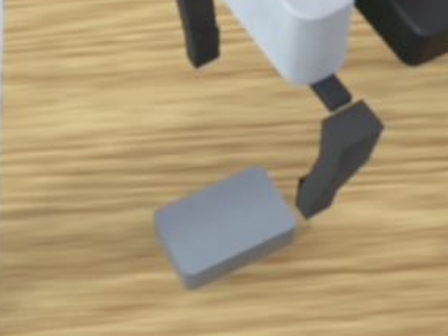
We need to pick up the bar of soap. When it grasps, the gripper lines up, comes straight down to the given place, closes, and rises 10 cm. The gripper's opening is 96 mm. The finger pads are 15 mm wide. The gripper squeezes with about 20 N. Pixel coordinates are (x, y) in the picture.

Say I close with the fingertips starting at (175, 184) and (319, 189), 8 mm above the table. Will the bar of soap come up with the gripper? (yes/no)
no
